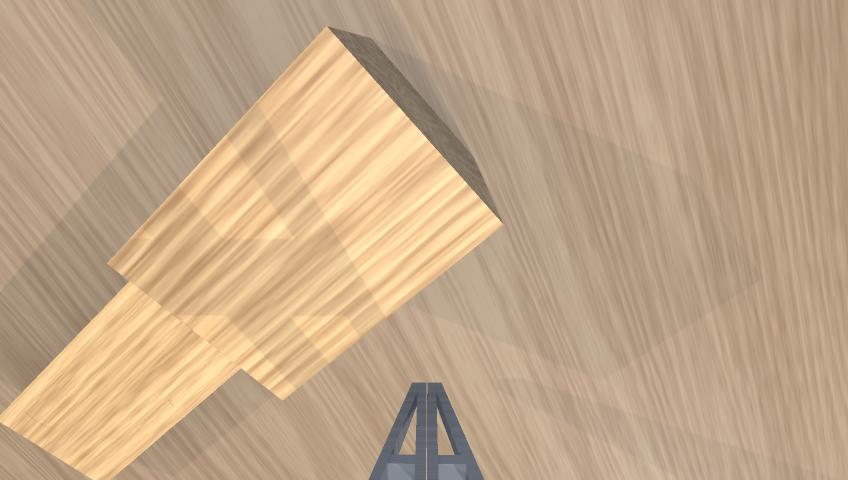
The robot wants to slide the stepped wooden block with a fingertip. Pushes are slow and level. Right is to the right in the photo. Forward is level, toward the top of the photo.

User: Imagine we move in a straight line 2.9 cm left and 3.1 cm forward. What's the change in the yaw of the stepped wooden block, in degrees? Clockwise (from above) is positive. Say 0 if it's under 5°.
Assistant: 0

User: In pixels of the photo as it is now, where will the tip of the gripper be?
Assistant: (305, 282)

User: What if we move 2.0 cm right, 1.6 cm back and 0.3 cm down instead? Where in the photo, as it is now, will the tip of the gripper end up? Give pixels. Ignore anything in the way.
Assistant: (497, 429)

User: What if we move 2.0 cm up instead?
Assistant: (426, 449)

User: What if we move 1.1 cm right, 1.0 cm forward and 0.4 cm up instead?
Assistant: (470, 367)
